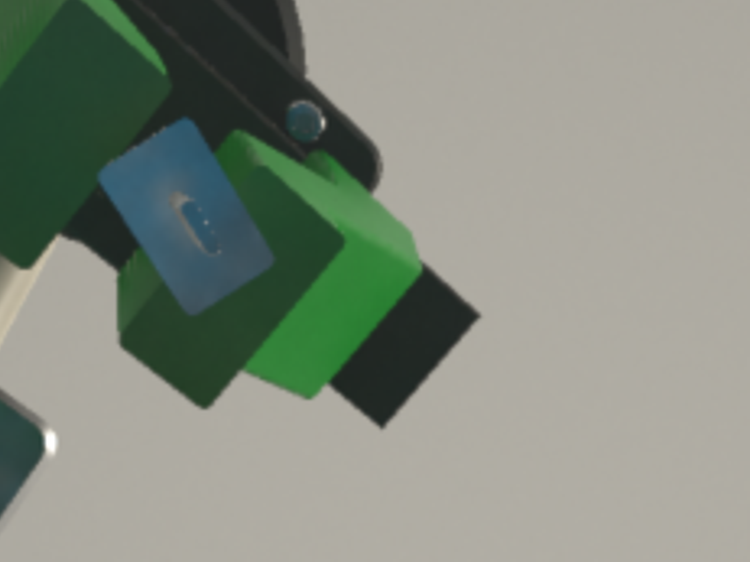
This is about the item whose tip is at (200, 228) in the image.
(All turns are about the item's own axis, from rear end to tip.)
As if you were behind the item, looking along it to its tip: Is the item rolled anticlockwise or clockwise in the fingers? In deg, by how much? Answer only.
anticlockwise, 19 deg

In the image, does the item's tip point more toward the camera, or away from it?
toward
